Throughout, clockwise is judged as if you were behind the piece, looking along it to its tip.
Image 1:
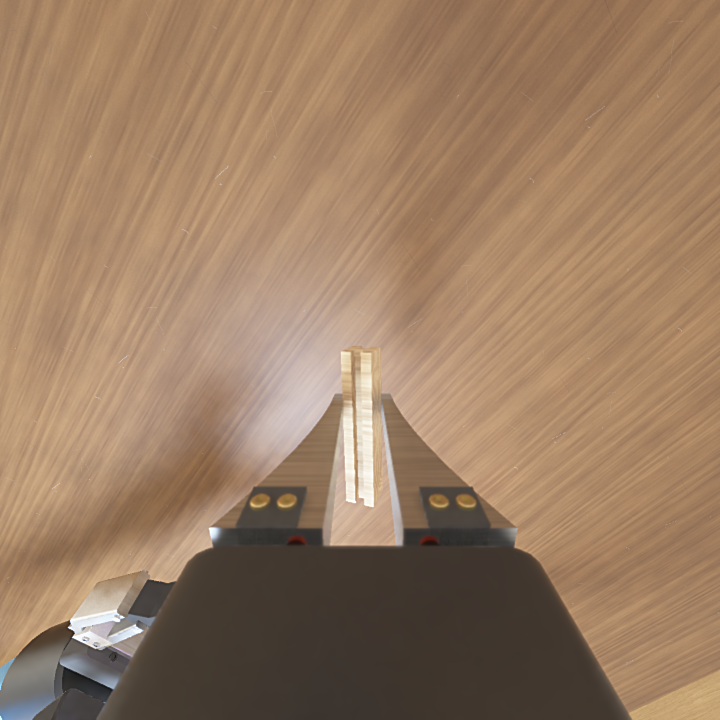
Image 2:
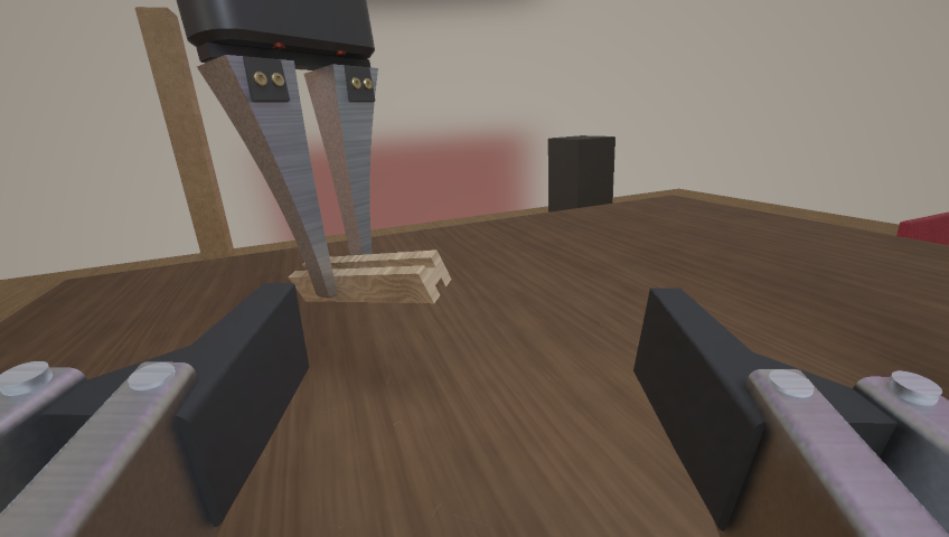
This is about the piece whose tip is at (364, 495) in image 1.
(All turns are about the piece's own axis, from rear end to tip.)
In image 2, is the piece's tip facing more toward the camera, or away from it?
toward

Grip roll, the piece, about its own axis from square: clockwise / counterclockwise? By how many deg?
clockwise, 21°

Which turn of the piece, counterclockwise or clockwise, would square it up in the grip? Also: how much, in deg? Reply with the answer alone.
counterclockwise, 21°
